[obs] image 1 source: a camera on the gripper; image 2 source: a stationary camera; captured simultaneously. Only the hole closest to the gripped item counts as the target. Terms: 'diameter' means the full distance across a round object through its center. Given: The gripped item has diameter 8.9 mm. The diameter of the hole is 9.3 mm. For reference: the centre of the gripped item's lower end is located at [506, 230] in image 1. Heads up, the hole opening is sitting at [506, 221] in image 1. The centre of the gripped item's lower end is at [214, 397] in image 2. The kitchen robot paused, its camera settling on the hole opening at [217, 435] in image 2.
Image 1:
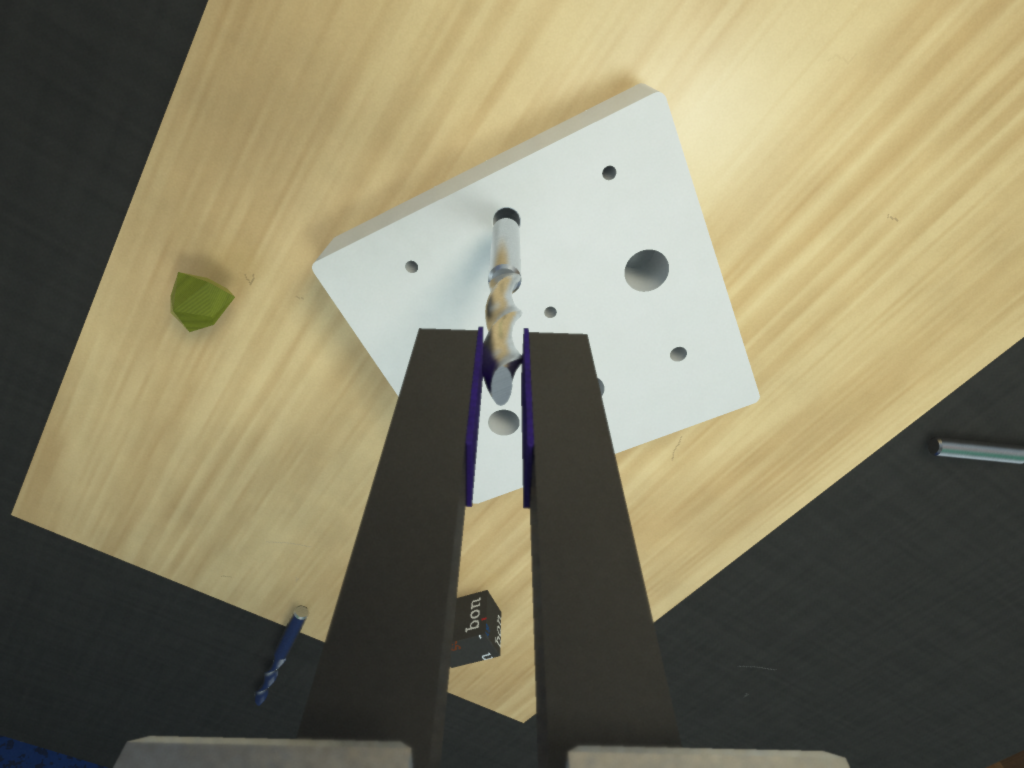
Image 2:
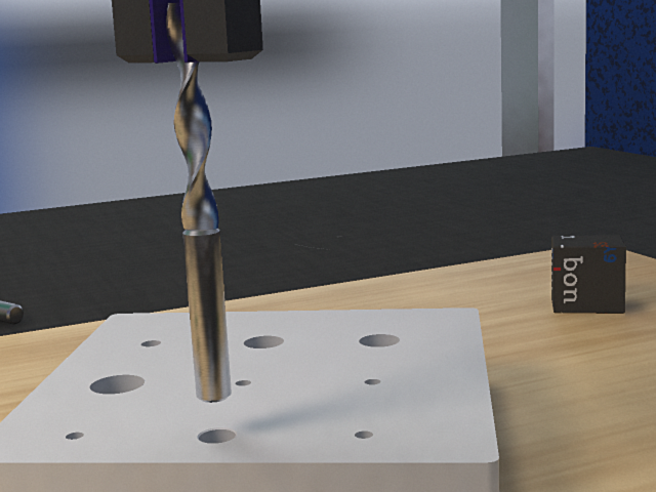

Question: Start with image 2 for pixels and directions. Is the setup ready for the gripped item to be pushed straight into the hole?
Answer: Yes. It's lined up and straight, so guide it straight in.
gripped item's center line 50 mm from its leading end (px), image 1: [504, 290]
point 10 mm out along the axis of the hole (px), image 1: [506, 230]
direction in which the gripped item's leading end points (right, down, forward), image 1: [0.00, -0.52, 0.85]
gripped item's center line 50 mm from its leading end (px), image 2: [198, 201]
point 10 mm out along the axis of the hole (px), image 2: [214, 398]
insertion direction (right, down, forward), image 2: [0.05, 0.97, 0.22]
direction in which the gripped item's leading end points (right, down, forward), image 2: [0.05, 0.97, 0.22]
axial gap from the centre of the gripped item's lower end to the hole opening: 10.2 mm
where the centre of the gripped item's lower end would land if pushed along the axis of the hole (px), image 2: [216, 435]
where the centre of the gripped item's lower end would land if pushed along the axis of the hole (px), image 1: [506, 221]
